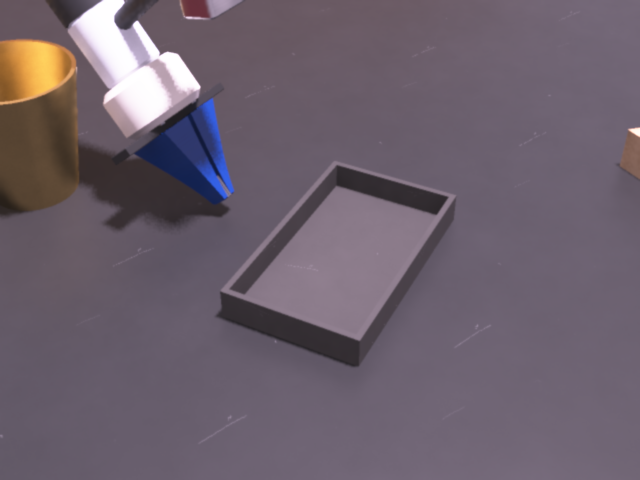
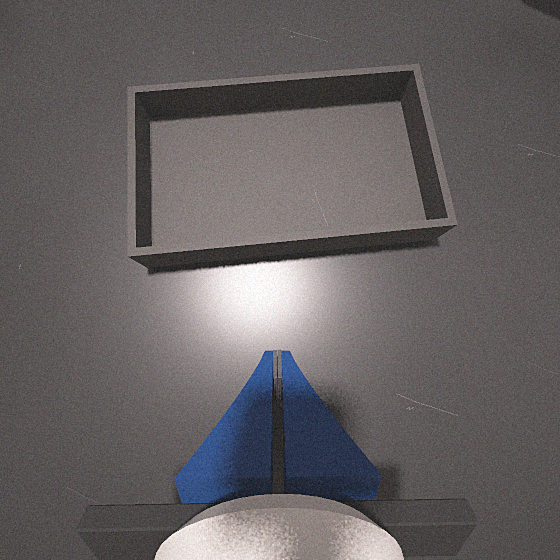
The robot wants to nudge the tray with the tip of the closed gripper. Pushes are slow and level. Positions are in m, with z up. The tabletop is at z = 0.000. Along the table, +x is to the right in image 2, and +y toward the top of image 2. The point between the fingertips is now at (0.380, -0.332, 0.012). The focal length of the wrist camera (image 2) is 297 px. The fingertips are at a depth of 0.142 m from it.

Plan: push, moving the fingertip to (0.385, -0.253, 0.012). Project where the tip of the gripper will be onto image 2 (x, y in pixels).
(285, 208)

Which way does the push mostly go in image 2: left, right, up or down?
up

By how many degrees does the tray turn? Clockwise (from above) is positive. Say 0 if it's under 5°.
0

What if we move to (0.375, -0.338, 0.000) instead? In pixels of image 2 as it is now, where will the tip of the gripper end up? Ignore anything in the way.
(266, 372)
